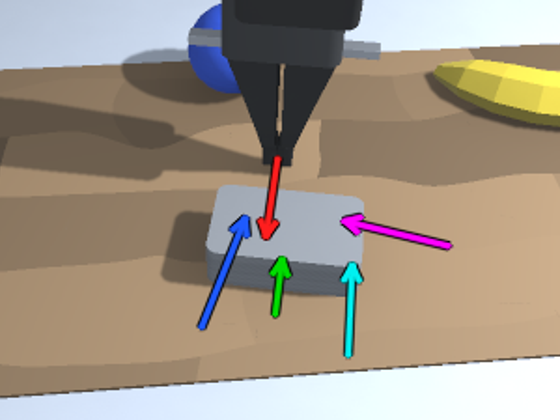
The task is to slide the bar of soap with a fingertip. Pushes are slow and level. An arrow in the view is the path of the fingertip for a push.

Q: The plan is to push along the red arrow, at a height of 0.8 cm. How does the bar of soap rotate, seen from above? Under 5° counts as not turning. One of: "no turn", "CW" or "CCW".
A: CCW
